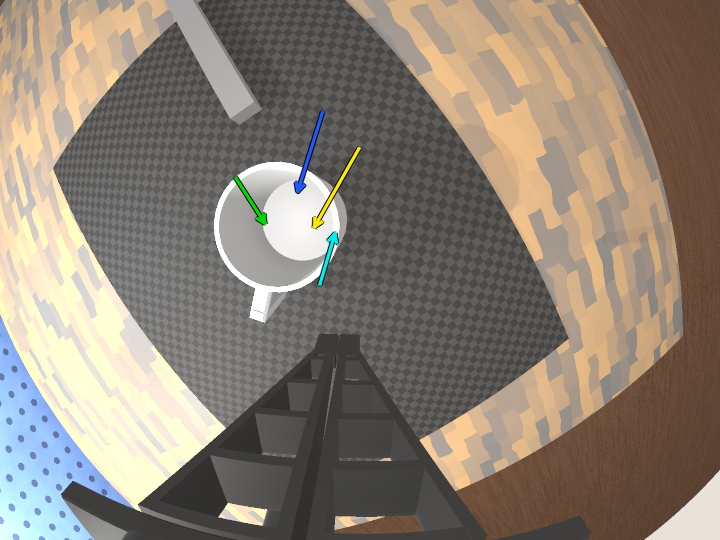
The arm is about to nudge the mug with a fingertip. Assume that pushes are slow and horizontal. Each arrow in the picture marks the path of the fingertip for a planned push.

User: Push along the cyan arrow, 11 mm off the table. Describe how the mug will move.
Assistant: It slides, and turns counterclockwise by about 20° (seen from above).
